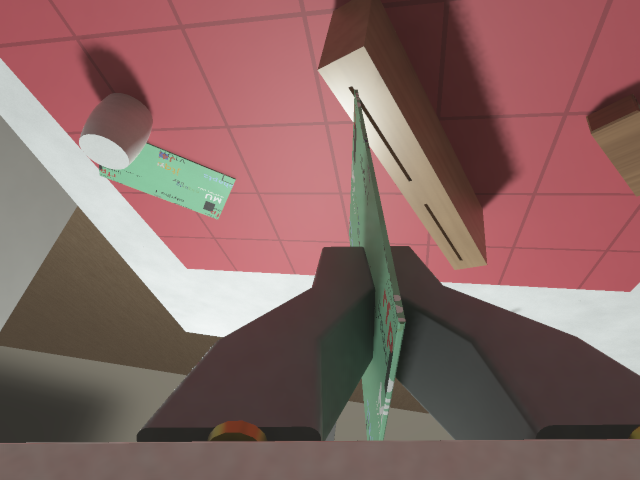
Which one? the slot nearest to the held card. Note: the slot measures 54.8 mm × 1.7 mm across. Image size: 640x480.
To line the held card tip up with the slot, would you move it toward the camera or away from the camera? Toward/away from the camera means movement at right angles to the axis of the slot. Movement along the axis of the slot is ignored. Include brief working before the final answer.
Tip at (352, 170), slot at (383, 139)
Gap along the axis ≈ 32.2 mm
Pushed straight in, it lands at (362, 108)
Its miss has a component of 28.9 px toward the camera
Scale that way ≈ 2.03 px/mm
Offset = 28.9 / 2.03 = 14.2 mm
Final answer: away
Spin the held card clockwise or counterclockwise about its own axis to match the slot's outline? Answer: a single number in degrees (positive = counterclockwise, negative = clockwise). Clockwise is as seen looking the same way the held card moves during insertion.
31
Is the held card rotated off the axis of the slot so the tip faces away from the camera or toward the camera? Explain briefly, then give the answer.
If it were straight, the held card would be seen about 47° from end-on
It's seen about 30° from end-on
Its rear end leans 47 - 30 = 17° toward the camera, so its tip points away from the camera
Final answer: away
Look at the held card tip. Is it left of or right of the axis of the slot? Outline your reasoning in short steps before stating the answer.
Tip at (352, 170), slot at (383, 139)
Gap along the axis ≈ 32.2 mm
Pushed straight in, it lands at (362, 108)
Its miss has a component of 25.1 px left
Scale that way ≈ 2.56 px/mm
Offset = 25.1 / 2.56 = 9.8 mm
Final answer: left
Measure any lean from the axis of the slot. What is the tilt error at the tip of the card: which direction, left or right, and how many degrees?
Left, 9°
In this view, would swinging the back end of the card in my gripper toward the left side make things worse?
No
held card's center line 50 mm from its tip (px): (365, 275)
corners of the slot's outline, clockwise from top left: (349, 89), (353, 87), (411, 179), (408, 180)
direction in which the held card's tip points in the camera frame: [0.00, -0.64, 0.77]
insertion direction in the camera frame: [0.16, -0.83, 0.54]
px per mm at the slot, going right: 2.5
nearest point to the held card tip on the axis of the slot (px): (377, 200)
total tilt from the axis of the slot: 19°
